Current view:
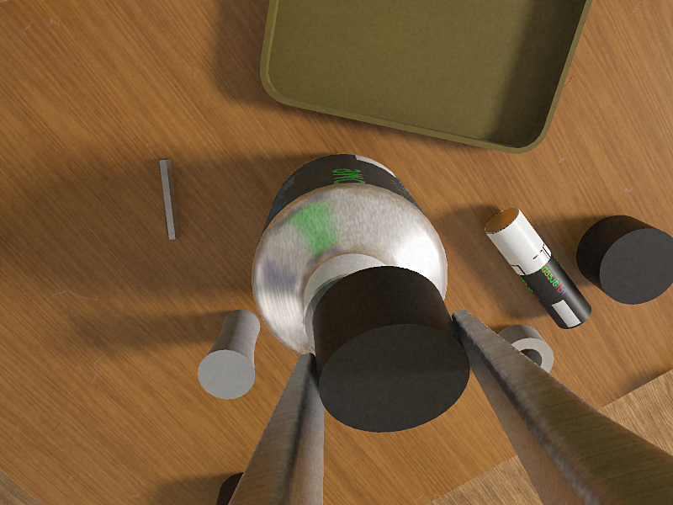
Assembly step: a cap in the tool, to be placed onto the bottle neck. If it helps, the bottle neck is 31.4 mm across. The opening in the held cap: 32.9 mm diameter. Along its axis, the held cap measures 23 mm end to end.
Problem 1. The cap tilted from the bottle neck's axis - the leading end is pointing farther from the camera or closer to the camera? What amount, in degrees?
14° closer
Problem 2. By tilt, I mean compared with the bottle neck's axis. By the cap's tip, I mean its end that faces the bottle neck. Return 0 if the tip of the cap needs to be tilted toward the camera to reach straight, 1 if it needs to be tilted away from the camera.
1
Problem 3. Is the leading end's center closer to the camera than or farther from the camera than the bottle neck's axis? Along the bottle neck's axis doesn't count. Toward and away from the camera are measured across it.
Closer
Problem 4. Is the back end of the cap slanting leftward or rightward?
It slants rightward.
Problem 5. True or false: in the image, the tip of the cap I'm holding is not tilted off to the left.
False
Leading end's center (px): (378, 320)
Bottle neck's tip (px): (355, 322)
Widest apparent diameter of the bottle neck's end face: 102 px
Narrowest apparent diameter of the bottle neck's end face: 91 px
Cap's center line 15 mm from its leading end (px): (388, 358)
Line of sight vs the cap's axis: 42°
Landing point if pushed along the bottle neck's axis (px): (376, 308)
